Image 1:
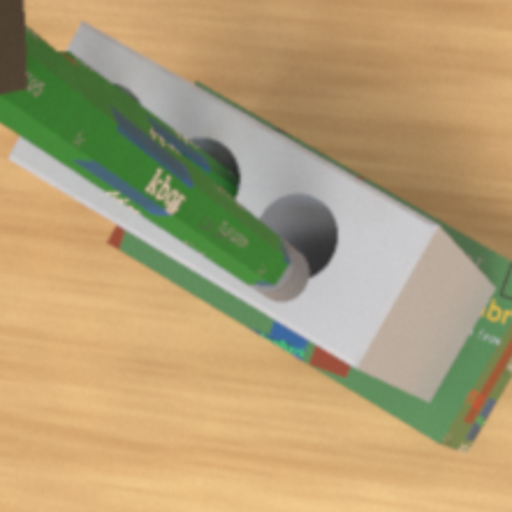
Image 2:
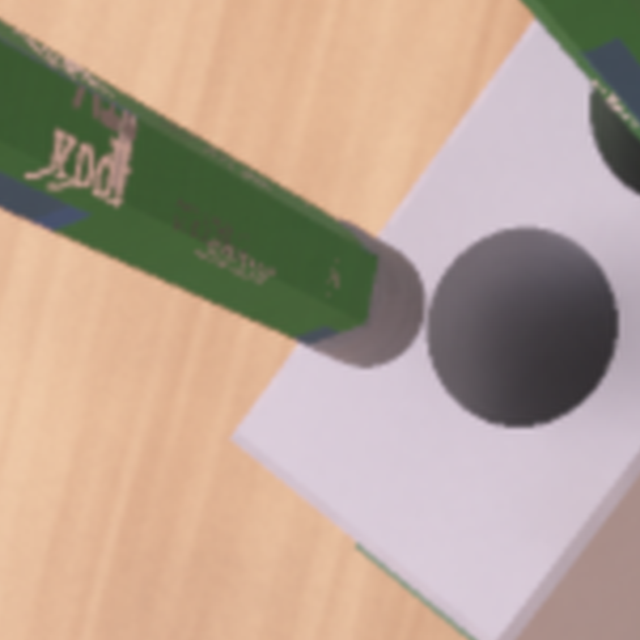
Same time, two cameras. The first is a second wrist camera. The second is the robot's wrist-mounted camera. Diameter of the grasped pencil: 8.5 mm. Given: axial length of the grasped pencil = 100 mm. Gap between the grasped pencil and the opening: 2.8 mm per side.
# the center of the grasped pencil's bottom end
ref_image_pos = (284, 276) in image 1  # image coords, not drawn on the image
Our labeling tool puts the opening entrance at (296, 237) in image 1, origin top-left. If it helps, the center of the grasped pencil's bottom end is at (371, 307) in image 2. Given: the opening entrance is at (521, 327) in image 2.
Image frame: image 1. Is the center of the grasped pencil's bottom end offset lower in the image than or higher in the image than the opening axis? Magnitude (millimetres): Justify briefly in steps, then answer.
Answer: Leading end at (284, 276), opening at (296, 237)
Gap along the axis ≈ 8.5 mm
Pushed straight in, it lands at (303, 287)
Its miss has a component of 50.2 px toward the bottom of the picture
Scale that way ≈ 6.25 px/mm
Offset = 50.2 / 6.25 = 8.0 mm
So: 8.0 mm lower

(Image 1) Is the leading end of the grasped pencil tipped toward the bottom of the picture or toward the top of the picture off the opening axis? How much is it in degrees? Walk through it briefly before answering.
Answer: Leading end at (284, 276)
50 mm back along its center line: (147, 174)
If it were straight, that would be at (127, 182)
The difference has a component of 6.3 px toward the top of the picture
At about 8.86 px/mm, that's 6.3 / 8.86 = 0.7 mm
Its rear end leans asin(0.7 / 50) = 1° that way, so its leading end points toward the bottom of the picture
So: 1° down

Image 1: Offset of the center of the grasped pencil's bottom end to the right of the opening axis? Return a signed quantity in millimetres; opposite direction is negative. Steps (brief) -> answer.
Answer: Leading end at (284, 276), opening at (296, 237)
Gap along the axis ≈ 8.5 mm
Pushed straight in, it lands at (303, 287)
Its miss has a component of 6.9 px to the right
Scale that way ≈ 6.0 px/mm
Offset = 6.9 / 6.0 = 1.2 mm
So: 1.2

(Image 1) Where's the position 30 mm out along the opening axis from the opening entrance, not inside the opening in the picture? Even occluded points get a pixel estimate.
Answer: (220, 183)

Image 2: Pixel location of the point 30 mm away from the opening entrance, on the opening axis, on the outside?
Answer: (377, 219)

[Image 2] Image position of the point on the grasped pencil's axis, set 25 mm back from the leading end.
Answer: (230, 234)

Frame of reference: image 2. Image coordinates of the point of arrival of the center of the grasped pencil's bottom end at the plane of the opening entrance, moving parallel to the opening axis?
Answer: (411, 333)
